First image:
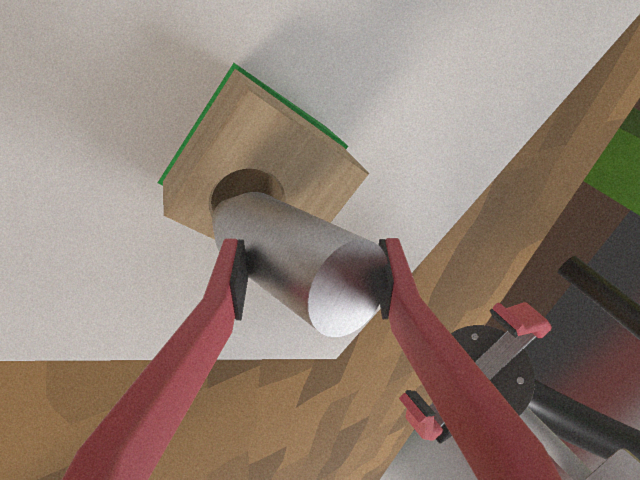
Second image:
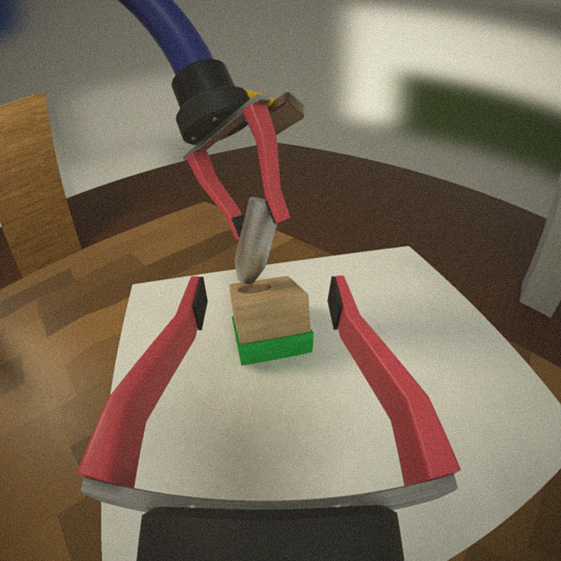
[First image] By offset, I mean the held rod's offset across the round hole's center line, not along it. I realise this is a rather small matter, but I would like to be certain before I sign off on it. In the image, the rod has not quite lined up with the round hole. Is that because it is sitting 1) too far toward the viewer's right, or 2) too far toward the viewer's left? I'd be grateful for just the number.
2

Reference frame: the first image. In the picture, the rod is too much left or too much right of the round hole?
Too much left

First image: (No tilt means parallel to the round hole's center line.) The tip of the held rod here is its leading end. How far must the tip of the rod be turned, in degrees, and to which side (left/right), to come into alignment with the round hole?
21 degrees, right

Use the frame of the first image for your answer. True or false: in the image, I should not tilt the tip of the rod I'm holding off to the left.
True

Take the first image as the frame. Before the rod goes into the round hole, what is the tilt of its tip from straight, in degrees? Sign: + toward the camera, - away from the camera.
-5°
